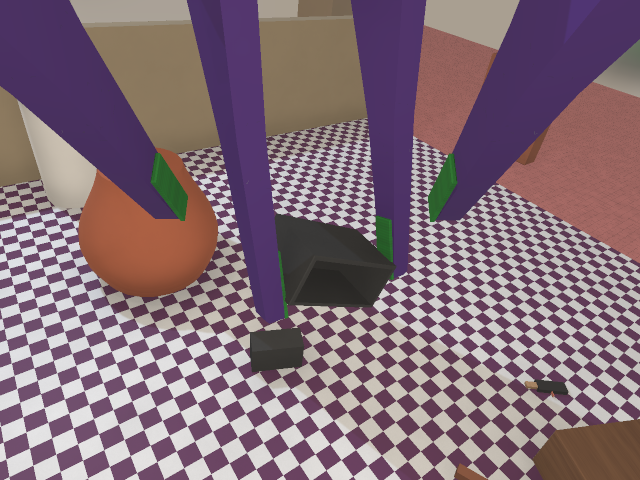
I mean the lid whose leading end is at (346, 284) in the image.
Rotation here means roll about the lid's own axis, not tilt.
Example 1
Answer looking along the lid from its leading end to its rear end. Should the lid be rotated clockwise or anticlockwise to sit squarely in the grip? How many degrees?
25 deg anticlockwise
